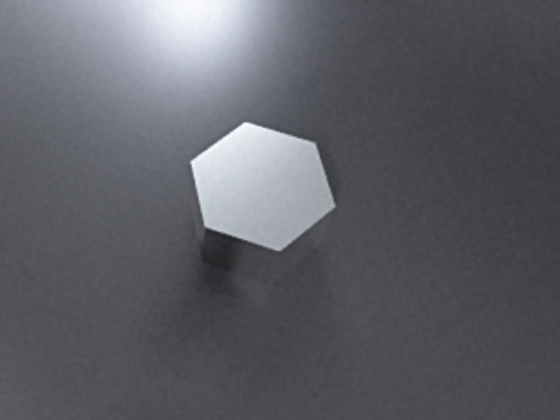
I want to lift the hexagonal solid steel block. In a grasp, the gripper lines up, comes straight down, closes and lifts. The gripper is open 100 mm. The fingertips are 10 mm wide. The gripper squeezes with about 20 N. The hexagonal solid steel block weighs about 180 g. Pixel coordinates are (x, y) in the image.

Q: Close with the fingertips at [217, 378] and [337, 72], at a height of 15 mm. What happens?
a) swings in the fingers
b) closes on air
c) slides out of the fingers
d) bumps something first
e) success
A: e
